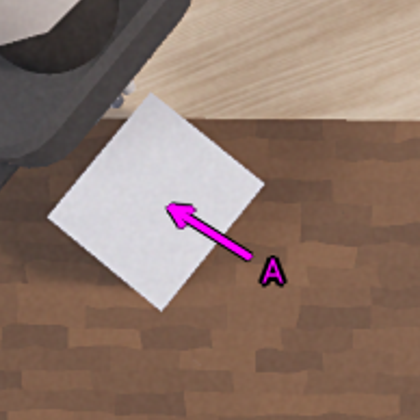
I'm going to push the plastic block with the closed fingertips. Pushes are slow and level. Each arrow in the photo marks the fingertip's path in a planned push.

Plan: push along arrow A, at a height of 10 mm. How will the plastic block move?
It slides along with almost no turn.
